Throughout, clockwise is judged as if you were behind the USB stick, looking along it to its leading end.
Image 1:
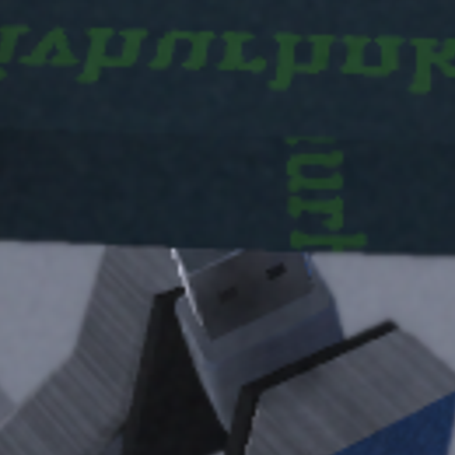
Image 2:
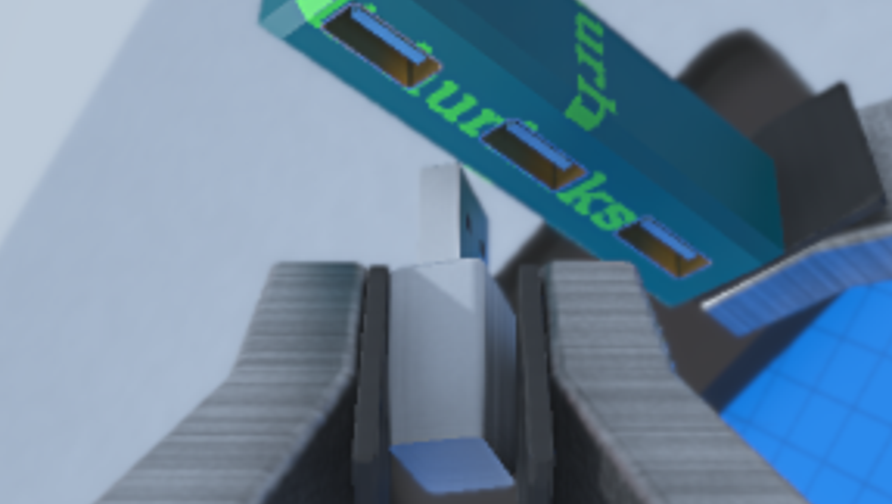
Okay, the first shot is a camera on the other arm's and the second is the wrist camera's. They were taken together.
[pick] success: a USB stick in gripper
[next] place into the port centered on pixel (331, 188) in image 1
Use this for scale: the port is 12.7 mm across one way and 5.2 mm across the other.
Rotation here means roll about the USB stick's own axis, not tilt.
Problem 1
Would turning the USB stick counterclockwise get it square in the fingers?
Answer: No
